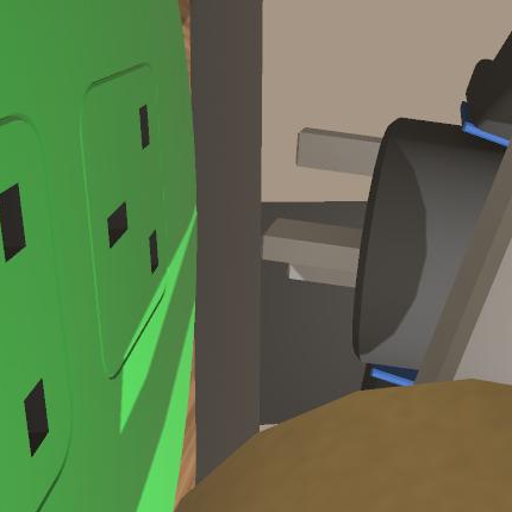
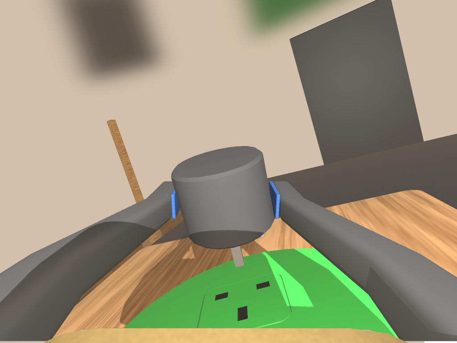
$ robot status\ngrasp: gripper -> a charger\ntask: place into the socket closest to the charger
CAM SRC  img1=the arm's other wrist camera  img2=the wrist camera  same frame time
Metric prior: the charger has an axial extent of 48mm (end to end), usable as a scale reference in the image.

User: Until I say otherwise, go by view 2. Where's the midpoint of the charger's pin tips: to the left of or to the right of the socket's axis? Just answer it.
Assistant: right
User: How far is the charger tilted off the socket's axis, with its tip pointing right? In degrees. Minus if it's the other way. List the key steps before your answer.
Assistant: Tip at [238, 251]
30 mm back along its center line: [224, 196]
If it were straight, that would be at [219, 194]
The difference has a component of 4.1 px right
At about 2.15 px/mm, that's 4.1 / 2.15 = 1.9 mm
Its tail end leans asin(1.9 / 30) = 4° that way, so its tip points left
Answer: -4
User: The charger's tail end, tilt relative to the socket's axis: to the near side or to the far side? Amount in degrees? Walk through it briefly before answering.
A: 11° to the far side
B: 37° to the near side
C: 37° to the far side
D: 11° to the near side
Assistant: If it were straight, the charger would be seen about 66° from end-on
It's seen about 55° from end-on
Its tail end leans 66 - 55 = 11° to the near side, so its tip points to the far side
Answer: D
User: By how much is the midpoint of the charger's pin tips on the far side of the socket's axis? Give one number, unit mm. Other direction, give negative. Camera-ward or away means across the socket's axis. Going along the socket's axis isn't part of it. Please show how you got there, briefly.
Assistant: View 2: tip at [238, 251], socket at [242, 302]
View 1: tip at [280, 221], socket at [133, 208]
Let g be the gap along the axis, d the offset away from view 2's camera, and s the offset to the right in view 2
s ≈ 5.7 mm
In view 2 it looks 21.3 mm out along the axis: 0.84 g + 0.54 d - 0.01 s = 21.3
In view 1 it looks 2.5 mm across the axis (down is positive): -0.46 d + 0.89 s = 2.5
Solving: g = 21.8 mm, d = 5.6 mm
Answer: 5.6
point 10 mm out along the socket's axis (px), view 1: [199, 207]
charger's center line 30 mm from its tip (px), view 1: [454, 245]
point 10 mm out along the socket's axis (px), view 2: [236, 283]
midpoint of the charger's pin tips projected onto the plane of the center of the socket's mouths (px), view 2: [251, 291]
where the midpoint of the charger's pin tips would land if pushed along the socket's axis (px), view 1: [146, 223]
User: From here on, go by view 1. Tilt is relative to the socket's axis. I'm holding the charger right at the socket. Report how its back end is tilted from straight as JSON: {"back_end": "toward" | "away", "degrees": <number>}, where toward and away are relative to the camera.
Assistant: {"back_end": "toward", "degrees": 8}
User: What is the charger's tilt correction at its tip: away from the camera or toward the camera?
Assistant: The tip needs 8° toward the camera.
